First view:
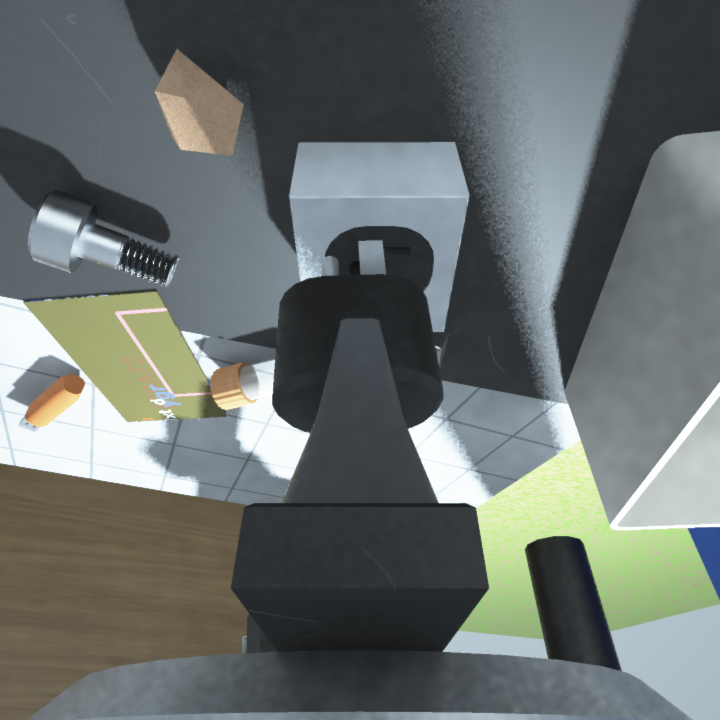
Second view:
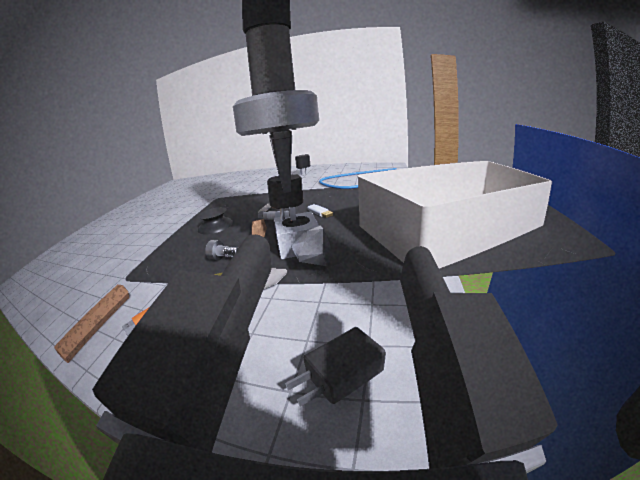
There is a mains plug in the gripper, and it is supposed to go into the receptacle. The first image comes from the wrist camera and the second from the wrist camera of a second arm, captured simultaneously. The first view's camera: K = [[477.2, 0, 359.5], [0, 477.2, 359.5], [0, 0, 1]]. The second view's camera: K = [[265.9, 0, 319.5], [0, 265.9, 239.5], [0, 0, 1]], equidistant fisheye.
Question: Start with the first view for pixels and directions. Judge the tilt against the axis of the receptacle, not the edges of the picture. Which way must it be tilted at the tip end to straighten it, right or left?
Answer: right

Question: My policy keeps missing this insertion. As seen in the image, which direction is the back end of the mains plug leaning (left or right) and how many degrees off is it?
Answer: Right, 2 degrees

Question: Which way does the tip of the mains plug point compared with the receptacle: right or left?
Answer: Left

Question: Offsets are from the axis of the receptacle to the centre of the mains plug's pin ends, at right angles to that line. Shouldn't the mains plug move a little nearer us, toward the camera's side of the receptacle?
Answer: No

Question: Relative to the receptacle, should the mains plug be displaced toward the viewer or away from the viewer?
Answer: Away from the viewer

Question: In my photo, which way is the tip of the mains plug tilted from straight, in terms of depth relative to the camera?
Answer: Toward the camera

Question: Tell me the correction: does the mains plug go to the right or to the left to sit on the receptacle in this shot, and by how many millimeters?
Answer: To the right, 7.7 millimeters

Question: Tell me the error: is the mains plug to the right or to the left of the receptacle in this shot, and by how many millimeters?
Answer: To the left, 7.7 millimeters

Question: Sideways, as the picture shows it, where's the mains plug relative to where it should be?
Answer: Too far left
